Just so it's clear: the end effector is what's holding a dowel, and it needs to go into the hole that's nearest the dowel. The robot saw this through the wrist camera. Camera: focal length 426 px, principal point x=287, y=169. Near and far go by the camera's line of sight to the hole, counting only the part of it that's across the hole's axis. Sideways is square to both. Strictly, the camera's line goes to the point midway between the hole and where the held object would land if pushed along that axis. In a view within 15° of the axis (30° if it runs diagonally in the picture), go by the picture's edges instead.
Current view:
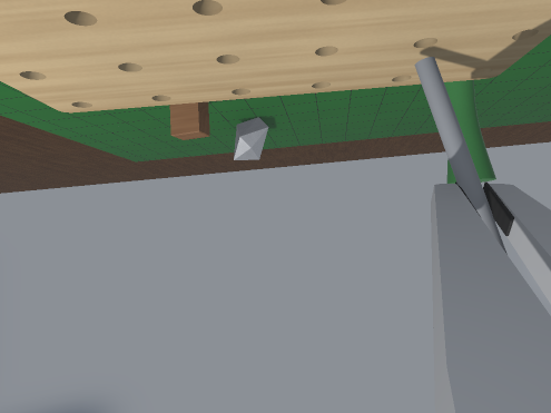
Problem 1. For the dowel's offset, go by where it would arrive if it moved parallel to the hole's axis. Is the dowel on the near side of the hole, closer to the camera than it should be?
No
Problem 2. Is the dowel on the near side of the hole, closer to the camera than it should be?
No
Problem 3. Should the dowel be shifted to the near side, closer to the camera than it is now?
Yes
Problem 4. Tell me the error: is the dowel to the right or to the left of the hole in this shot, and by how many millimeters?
To the left, 1 millimeter
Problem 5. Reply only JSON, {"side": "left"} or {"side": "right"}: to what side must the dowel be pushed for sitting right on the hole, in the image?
{"side": "right"}
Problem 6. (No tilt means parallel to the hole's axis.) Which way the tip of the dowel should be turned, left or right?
It should be turned to the right.
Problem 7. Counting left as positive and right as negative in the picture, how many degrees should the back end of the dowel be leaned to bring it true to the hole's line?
11°
